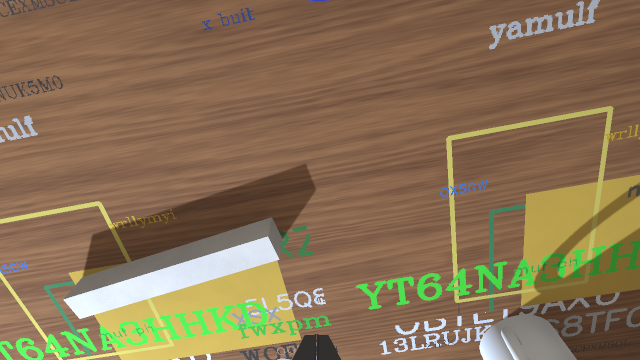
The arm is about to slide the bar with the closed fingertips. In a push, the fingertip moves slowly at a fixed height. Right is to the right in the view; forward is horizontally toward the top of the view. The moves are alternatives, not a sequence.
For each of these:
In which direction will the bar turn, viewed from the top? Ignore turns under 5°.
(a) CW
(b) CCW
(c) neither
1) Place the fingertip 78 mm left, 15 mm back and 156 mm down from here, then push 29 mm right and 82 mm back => a
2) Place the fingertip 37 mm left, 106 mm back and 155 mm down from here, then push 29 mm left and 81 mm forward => b
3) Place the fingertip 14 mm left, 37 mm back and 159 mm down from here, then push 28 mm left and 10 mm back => c
